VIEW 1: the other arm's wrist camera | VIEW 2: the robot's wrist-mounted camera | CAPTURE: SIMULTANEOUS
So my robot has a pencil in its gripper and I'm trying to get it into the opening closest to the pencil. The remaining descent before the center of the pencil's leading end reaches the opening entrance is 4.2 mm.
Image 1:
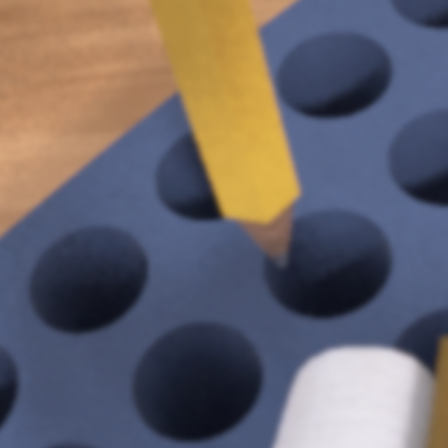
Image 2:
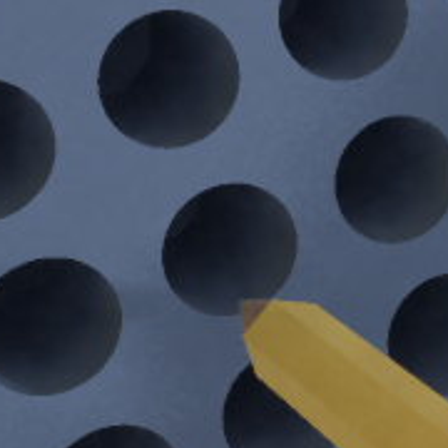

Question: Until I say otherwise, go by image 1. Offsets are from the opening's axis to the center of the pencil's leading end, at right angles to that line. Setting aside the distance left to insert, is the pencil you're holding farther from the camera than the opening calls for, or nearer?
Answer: Nearer
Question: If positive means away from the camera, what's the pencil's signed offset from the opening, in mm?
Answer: -1 mm
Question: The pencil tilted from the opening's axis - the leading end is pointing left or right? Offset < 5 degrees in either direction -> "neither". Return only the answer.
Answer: neither
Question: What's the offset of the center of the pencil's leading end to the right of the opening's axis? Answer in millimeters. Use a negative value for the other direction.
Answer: -6
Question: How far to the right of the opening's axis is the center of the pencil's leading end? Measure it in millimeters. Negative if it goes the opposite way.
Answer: -6
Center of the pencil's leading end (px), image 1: [281, 263]
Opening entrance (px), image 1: [327, 262]
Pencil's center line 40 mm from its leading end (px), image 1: [213, 42]
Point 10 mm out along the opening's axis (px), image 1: [317, 216]
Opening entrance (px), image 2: [230, 249]
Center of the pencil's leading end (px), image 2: [241, 303]
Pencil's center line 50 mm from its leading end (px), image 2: [401, 433]
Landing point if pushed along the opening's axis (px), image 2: [231, 295]
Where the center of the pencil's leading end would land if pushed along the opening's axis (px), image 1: [287, 281]
